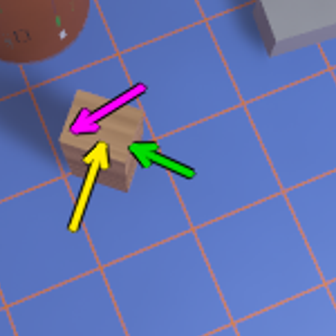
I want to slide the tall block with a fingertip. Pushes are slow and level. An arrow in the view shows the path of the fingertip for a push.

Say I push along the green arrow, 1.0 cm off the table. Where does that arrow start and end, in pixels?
From (190, 173) to (134, 147)

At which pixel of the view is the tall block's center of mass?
(104, 145)

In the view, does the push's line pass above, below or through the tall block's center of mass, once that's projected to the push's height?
Above it

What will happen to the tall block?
It slides, and turns counterclockwise by about 35° (seen from above).
